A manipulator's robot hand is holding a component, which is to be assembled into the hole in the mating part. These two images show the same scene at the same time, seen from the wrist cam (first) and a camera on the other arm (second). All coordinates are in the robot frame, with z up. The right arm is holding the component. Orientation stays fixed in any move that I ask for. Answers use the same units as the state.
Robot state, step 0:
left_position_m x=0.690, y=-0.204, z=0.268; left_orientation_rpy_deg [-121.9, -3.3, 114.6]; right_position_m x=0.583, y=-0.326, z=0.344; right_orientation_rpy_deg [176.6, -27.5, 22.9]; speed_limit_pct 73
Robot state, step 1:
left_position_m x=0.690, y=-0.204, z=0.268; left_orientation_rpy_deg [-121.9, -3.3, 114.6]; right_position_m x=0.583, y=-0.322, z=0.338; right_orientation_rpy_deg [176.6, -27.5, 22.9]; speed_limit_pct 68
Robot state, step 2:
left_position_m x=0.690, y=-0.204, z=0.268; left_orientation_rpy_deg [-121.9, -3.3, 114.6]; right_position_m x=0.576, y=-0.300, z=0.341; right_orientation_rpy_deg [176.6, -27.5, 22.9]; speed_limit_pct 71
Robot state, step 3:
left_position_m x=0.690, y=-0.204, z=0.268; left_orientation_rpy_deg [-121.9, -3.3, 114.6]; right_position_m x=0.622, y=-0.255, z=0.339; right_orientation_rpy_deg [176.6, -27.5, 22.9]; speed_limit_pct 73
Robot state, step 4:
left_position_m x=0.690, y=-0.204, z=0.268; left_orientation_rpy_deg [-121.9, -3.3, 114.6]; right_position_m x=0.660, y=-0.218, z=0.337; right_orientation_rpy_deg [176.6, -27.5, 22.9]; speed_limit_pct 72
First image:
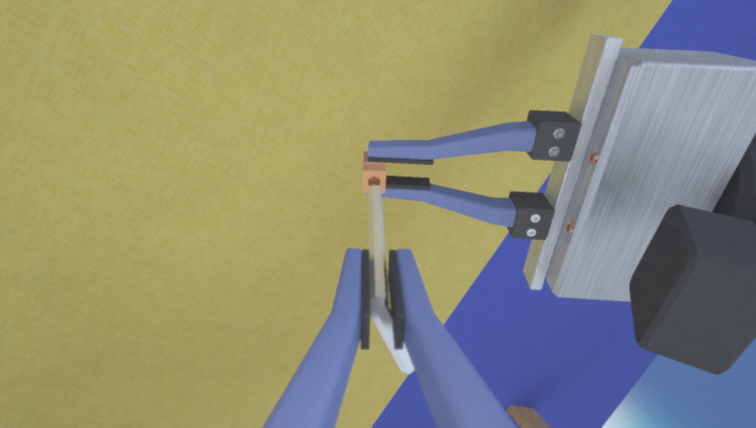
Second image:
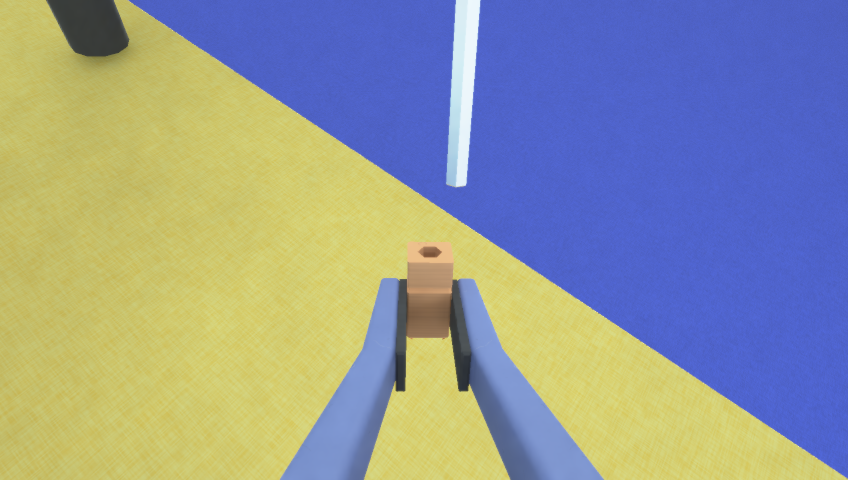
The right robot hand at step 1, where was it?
x=0.583, y=-0.322, z=0.338
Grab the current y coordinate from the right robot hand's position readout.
-0.218 m
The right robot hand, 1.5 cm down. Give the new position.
x=0.660, y=-0.218, z=0.322
